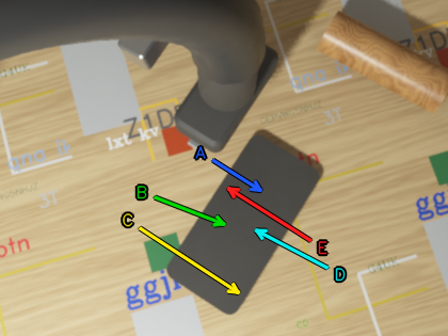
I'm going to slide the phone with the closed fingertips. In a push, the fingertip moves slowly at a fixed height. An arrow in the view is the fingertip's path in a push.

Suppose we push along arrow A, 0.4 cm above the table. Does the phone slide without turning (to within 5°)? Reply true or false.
false
